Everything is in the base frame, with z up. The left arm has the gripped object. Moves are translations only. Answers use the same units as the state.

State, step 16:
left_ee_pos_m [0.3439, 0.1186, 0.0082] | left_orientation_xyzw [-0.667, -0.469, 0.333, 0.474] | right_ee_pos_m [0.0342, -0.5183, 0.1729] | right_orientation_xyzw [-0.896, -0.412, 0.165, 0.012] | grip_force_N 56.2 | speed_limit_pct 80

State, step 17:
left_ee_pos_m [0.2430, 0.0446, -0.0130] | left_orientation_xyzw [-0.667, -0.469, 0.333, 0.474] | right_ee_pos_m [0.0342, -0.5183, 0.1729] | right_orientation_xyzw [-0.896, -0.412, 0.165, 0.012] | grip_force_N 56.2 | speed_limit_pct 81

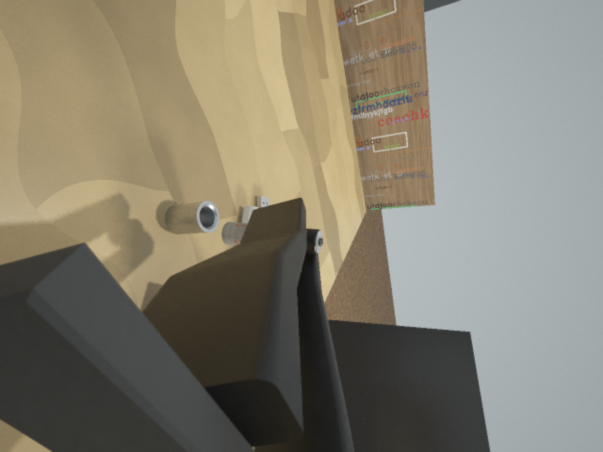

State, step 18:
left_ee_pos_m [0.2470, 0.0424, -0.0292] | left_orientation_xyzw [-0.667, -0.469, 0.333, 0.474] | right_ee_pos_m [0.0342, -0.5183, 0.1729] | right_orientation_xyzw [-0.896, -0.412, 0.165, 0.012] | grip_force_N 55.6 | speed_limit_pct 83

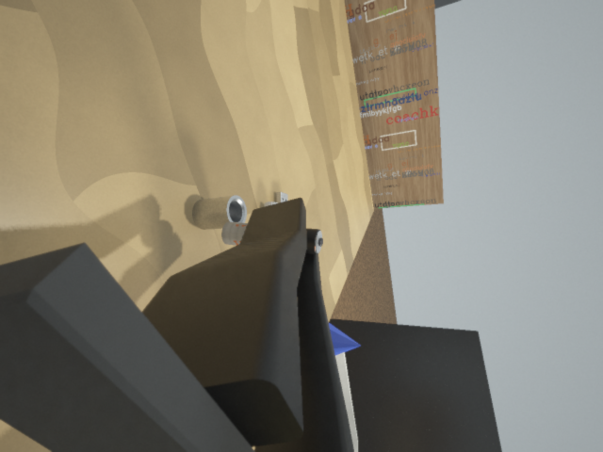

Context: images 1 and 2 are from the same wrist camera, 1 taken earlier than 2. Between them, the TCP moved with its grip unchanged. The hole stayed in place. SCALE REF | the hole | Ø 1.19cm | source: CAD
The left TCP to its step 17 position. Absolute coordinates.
[0.2430, 0.0446, -0.0130]
